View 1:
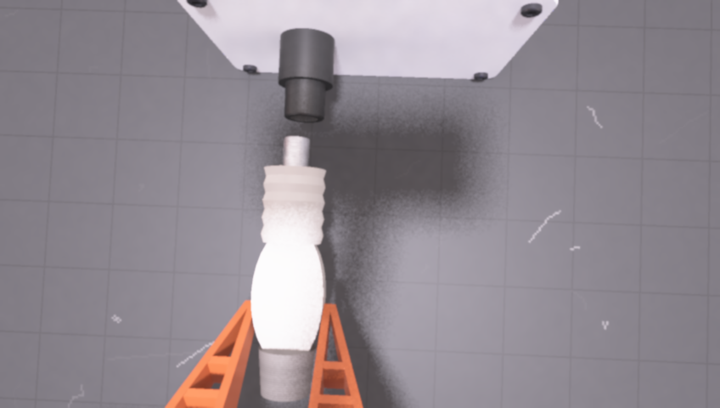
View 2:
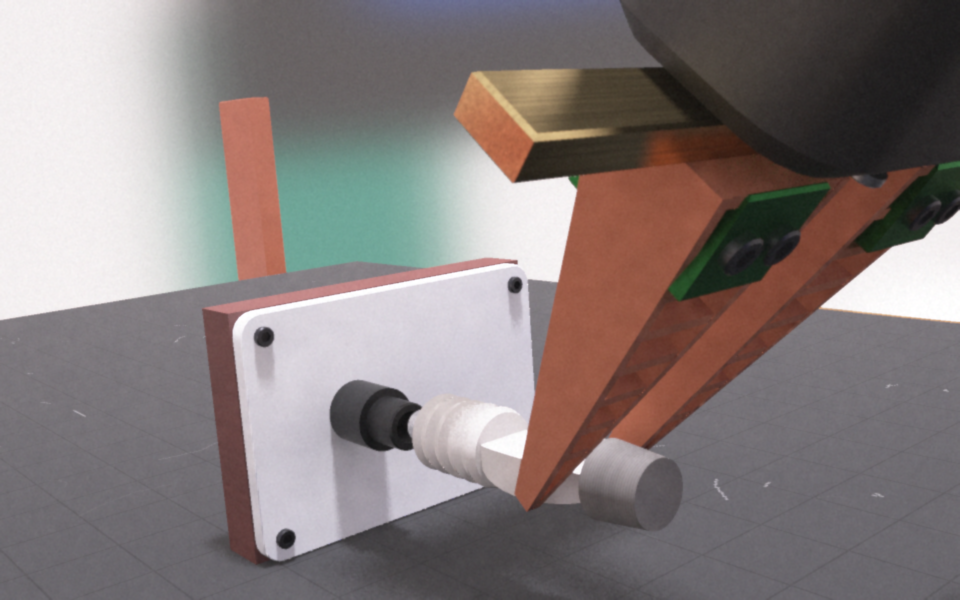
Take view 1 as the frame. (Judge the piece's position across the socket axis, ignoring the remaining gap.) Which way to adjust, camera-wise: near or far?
Far.
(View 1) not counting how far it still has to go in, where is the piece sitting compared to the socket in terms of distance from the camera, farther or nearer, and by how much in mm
nearer, 2 mm
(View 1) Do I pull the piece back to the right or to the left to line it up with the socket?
right
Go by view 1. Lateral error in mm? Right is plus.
-2 mm
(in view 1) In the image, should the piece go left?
No
